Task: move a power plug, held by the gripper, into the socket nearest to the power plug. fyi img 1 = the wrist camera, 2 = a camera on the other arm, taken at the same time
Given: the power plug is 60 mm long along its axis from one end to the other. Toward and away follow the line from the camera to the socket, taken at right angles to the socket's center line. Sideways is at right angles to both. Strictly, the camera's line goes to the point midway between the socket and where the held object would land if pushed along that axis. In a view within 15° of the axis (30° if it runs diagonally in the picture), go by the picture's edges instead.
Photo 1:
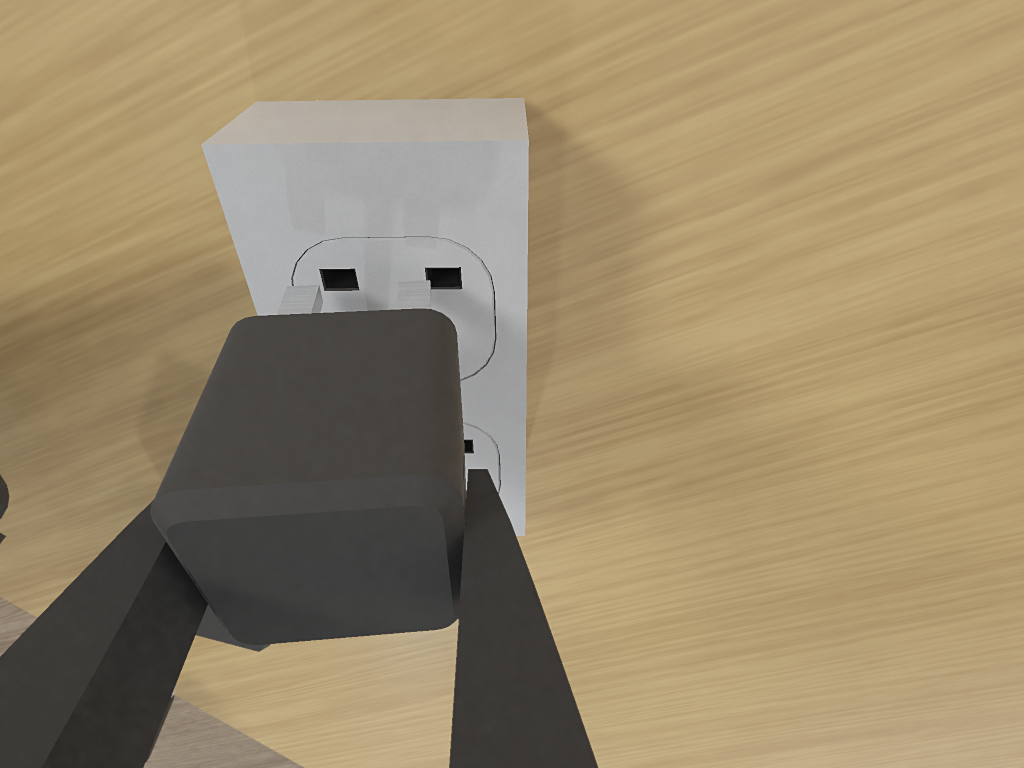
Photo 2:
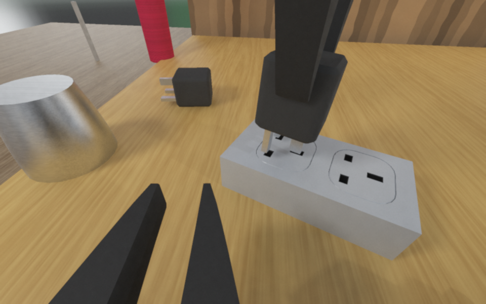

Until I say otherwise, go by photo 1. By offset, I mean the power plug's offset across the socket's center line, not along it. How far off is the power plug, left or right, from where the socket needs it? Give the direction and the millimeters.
5.3 mm left
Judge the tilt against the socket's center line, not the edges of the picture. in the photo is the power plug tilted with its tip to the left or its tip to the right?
left
